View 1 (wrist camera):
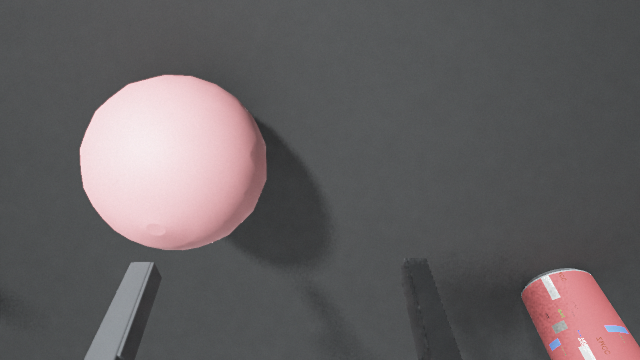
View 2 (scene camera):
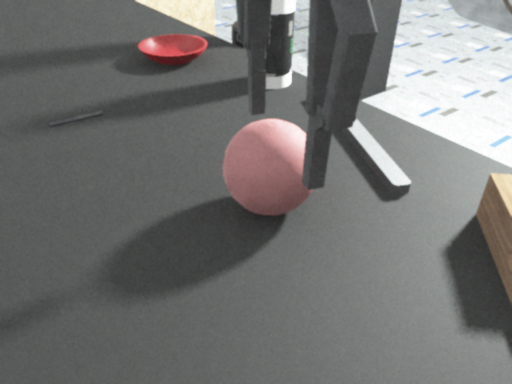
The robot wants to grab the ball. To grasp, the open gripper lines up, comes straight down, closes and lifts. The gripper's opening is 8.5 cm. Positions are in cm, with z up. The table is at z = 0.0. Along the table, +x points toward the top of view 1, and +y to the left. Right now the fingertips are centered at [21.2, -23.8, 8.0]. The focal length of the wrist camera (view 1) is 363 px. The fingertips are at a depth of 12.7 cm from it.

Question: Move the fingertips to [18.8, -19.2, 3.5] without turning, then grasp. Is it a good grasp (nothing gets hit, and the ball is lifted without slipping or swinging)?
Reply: No
